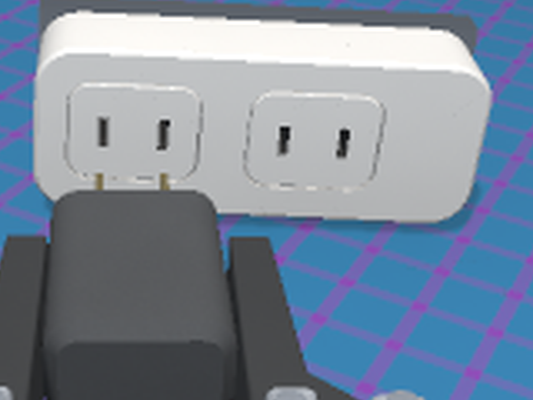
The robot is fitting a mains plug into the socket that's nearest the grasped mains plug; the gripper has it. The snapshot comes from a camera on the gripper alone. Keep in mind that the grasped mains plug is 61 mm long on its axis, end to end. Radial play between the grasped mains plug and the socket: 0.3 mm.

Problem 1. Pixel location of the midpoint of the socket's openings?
[133, 133]
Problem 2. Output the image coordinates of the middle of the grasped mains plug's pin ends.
[131, 186]
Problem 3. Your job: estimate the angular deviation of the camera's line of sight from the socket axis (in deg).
27.0
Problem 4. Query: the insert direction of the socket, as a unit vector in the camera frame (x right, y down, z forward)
[0.00, -0.51, 0.86]
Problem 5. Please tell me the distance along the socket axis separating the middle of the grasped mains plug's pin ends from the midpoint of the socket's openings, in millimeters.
22
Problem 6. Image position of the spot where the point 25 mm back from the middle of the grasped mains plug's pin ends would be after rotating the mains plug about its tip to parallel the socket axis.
[131, 254]
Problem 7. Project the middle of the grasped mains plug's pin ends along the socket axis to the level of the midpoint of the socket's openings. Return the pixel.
[130, 136]
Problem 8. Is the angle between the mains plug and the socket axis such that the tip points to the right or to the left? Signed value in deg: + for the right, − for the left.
-1.0
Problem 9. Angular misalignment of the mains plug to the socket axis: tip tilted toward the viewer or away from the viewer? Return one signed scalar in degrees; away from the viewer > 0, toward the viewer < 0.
-0.1
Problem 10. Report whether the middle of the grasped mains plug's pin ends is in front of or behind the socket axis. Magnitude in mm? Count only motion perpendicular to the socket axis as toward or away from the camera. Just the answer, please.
1 mm behind
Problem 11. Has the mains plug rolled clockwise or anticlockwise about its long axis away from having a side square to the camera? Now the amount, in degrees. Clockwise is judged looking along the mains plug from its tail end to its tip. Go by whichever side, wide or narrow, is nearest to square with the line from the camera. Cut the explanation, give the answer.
2.6° clockwise
